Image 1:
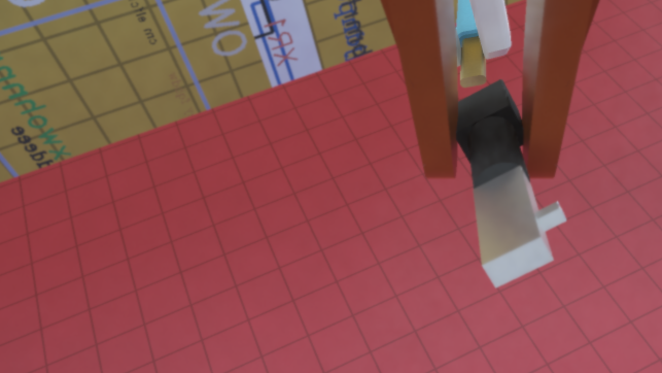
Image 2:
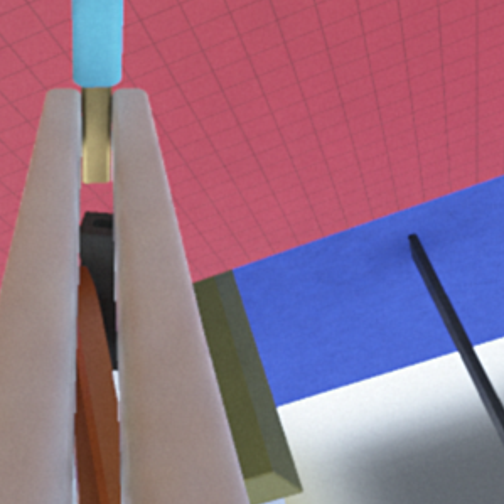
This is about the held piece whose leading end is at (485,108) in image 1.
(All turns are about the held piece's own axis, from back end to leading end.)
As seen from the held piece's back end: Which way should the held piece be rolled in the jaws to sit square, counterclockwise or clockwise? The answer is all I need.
Clockwise

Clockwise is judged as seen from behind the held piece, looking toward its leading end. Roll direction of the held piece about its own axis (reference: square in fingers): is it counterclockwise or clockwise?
Counterclockwise

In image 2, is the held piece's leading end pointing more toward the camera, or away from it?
Toward
